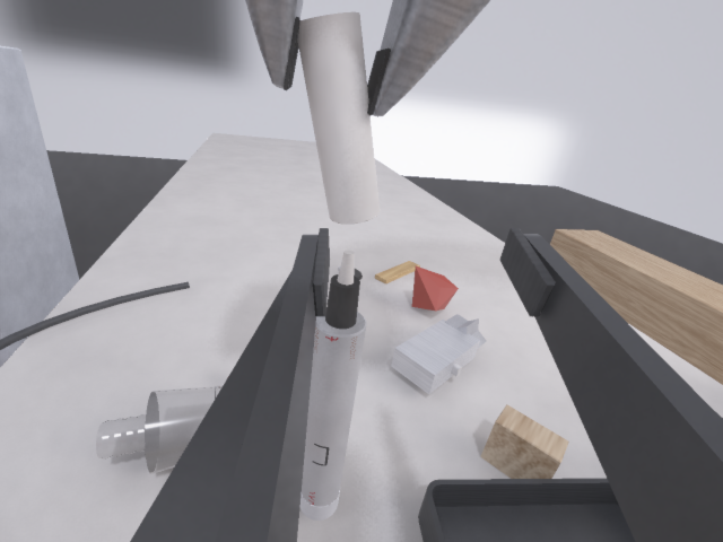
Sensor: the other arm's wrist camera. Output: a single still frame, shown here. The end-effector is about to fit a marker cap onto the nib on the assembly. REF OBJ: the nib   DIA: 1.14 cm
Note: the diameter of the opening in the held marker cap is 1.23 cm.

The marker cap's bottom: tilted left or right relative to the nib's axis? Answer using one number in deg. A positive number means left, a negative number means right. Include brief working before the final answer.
Bottom at (354, 214)
50 mm back along its center line: (328, 25)
If it were straight, that would be at (377, 26)
The difference has a component of 48.7 px left
At about 3.99 px/mm, that's 48.7 / 3.99 = 12.2 mm
Its upper end leans asin(12.2 / 50) = 14° that way, so its bottom points right
So: -14

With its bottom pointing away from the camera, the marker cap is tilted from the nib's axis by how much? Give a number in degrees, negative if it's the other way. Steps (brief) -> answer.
If it were straight, the marker cap would be seen about 73° from end-on
It's seen about 68° from end-on
Its upper end leans 73 - 68 = 5° closer to the camera, so its bottom points farther from the camera
So: 5

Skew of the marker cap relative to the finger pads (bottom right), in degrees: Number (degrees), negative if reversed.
24
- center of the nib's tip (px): (349, 252)
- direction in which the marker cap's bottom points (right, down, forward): [0.14, 0.86, 0.50]
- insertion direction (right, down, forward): [-0.11, 0.89, 0.44]

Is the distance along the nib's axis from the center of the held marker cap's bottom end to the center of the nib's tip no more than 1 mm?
no
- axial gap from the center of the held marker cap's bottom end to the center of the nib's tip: 13.0 mm
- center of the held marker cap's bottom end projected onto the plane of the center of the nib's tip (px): (350, 251)
